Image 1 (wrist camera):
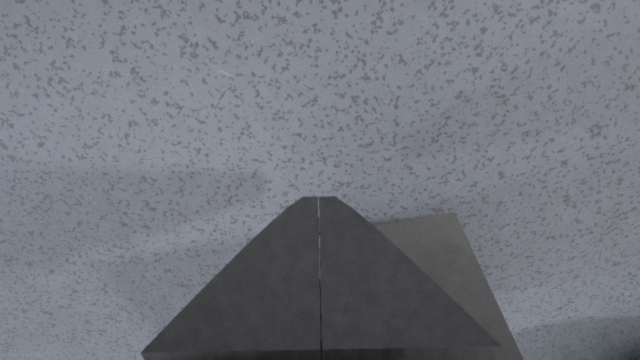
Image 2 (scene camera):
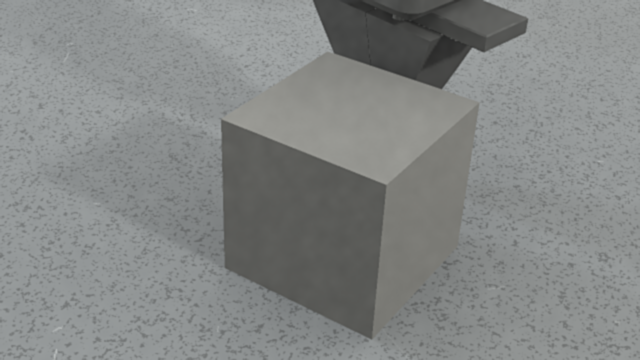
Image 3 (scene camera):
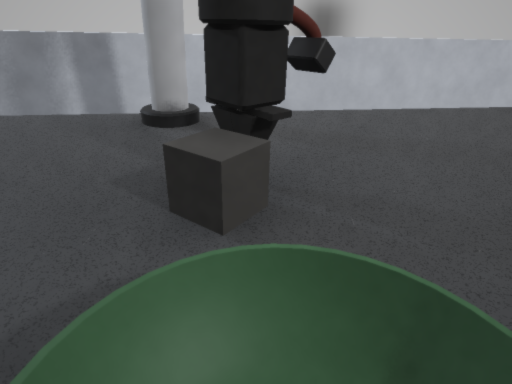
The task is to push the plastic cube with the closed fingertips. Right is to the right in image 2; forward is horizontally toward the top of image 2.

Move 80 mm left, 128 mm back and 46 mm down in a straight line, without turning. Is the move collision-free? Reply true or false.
false
